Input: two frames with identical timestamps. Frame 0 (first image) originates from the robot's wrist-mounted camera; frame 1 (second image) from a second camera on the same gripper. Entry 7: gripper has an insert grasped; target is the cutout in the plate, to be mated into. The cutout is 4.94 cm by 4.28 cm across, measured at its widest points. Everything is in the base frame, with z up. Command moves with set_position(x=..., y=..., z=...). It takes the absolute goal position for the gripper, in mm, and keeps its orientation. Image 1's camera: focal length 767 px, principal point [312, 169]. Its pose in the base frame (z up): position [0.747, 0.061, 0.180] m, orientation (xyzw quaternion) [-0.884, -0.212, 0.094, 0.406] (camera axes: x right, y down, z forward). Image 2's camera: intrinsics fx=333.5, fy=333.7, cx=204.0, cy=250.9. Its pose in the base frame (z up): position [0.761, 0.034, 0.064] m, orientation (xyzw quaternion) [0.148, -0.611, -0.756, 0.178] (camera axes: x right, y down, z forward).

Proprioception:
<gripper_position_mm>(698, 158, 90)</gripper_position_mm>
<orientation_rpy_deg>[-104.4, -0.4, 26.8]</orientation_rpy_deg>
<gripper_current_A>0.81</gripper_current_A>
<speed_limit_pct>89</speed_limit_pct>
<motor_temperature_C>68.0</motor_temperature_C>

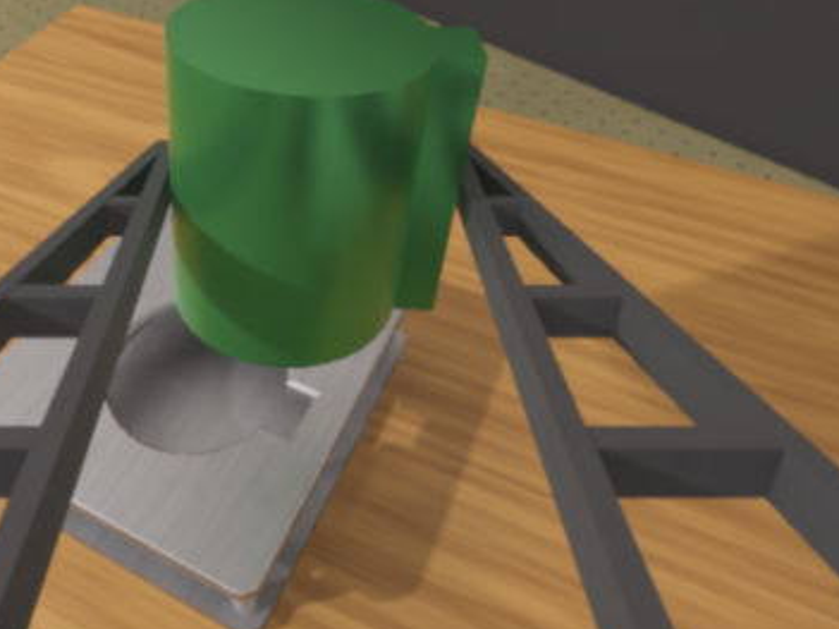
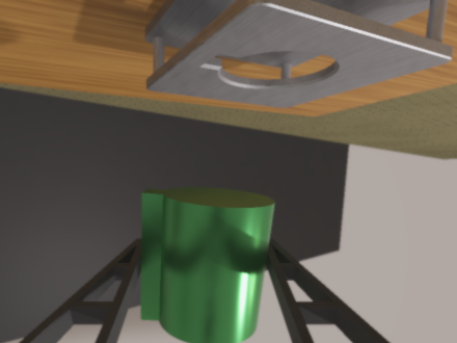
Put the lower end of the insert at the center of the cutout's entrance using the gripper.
set_position(x=673, y=160, z=44)

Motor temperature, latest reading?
68.0 C

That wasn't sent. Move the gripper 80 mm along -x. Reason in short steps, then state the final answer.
Now at (698, 158, 90)
Move by (-80, 0, 0)
x: 698 - 80 = 618
y: 158 + 0 = 158
z: 90 + 0 = 90
Answer: set_position(x=618, y=158, z=90)
